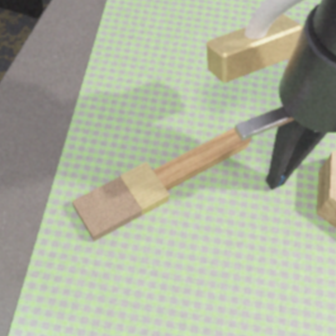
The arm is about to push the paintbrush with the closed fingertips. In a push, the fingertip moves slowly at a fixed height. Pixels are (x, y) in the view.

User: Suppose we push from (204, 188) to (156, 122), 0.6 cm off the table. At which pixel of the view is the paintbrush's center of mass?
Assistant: (157, 181)

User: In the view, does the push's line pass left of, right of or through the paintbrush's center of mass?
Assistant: Right of it

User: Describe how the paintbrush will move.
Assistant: It slides, and turns counterclockwise by about 45° (seen from above).
